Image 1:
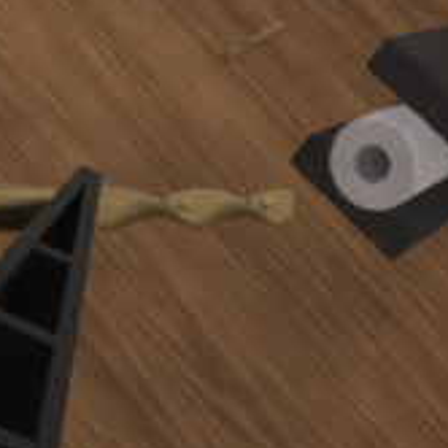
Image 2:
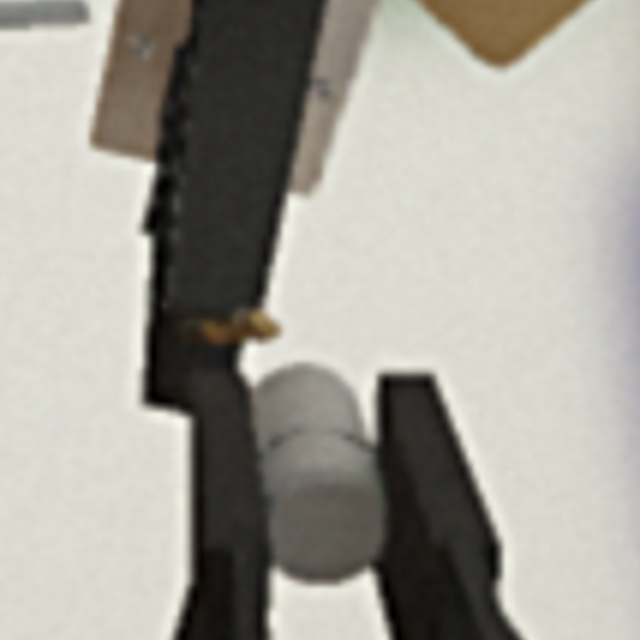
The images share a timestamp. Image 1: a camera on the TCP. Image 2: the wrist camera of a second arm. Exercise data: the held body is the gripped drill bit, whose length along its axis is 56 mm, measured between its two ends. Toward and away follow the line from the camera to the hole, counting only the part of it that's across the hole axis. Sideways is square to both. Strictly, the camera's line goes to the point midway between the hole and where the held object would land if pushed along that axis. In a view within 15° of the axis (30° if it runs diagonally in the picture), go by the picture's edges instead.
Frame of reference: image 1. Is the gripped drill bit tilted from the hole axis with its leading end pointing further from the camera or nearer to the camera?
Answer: Nearer
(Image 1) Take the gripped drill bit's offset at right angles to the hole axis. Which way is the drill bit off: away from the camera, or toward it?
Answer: away
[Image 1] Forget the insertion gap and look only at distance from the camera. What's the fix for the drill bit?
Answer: Move it toward the camera.
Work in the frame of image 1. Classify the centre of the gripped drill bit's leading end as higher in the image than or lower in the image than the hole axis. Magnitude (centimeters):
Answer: 0.07 cm lower
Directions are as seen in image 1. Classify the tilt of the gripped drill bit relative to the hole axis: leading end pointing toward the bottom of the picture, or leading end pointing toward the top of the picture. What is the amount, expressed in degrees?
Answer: 19 degrees down
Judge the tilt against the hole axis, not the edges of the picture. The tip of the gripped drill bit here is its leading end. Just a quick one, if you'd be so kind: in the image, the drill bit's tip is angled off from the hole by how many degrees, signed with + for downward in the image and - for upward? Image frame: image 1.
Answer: +19°
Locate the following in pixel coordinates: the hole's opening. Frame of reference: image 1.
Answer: (372, 163)
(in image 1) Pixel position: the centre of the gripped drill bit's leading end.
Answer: (286, 209)
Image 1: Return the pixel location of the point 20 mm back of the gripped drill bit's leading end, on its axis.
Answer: (144, 209)
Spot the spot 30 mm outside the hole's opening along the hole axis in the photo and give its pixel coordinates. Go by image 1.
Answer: (276, 207)
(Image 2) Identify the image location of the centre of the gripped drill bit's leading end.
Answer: (267, 324)
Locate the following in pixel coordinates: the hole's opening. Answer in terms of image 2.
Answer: (300, 415)
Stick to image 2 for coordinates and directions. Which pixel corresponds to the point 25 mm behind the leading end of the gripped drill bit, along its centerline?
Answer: (227, 327)
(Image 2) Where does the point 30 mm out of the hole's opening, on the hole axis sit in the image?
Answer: (279, 306)
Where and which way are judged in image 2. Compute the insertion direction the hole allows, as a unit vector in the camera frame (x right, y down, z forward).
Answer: [0.00, 0.34, -0.94]
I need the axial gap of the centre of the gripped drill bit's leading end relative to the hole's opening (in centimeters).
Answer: 2.47
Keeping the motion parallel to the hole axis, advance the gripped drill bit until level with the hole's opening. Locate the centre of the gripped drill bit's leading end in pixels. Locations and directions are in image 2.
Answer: (283, 416)
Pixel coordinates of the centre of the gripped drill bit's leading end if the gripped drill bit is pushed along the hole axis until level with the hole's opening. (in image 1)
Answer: (363, 173)
